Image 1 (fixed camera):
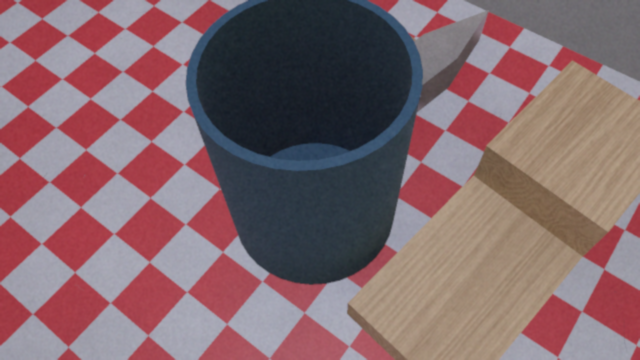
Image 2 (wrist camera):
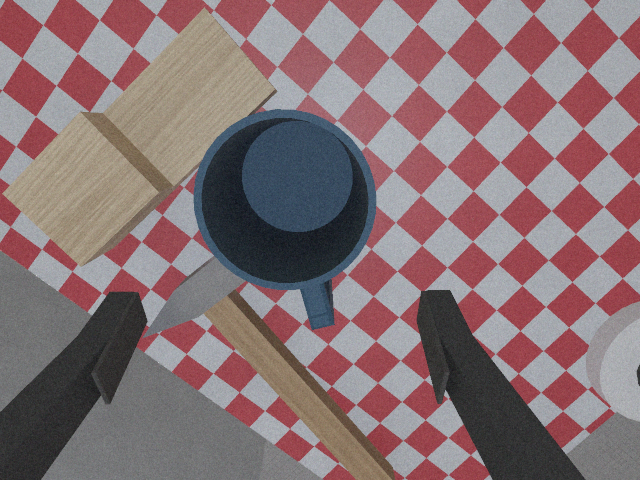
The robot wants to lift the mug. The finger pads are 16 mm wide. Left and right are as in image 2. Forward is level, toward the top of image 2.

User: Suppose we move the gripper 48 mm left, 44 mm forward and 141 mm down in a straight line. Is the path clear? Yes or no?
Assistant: No
